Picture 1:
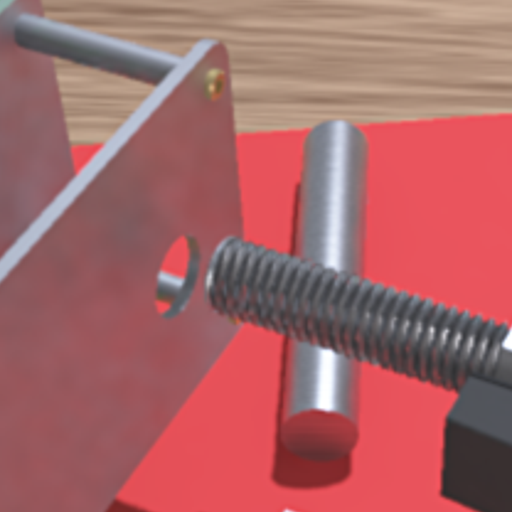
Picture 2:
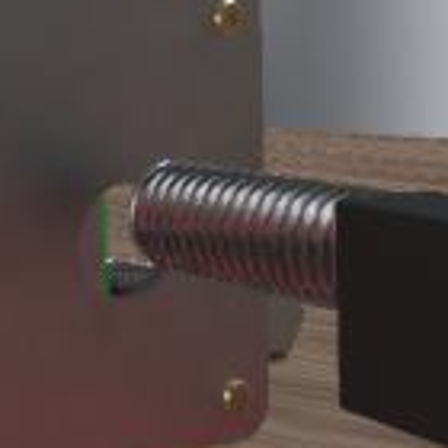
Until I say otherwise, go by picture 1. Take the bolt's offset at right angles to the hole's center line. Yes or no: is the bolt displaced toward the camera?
Yes
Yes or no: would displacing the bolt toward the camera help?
No
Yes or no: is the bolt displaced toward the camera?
Yes
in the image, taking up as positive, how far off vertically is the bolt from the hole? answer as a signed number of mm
+3 mm
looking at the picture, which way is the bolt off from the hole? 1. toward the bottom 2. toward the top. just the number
2
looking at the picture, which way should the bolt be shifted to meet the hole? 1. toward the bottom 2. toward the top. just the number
1
